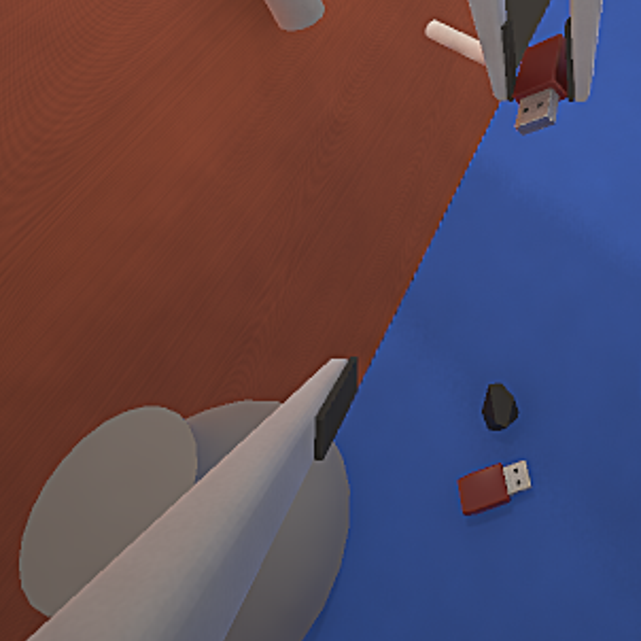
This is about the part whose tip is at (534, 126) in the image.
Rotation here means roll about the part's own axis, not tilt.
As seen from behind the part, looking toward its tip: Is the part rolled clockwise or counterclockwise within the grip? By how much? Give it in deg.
27 deg clockwise
